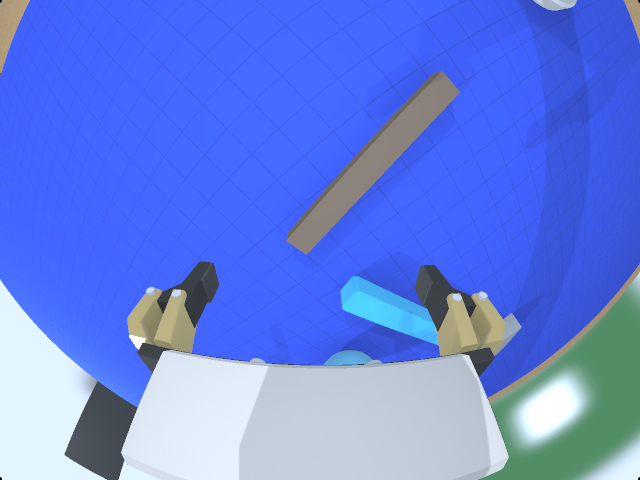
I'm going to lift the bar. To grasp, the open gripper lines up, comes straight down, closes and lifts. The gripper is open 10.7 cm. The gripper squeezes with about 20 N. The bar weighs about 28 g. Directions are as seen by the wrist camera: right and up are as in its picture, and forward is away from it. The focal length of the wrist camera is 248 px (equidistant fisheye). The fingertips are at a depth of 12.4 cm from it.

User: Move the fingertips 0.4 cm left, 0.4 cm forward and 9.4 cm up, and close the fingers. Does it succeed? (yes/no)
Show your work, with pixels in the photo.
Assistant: Open fingertips: (221, 113) and (400, 113)
Their height above the table: 0.7 cm
Way in: a finger hits the bar at (403, 110).
Answer: no

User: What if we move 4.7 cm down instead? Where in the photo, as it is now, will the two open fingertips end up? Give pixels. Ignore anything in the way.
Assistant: (223, 354) and (410, 357)

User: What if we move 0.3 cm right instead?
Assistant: (221, 274) and (421, 276)
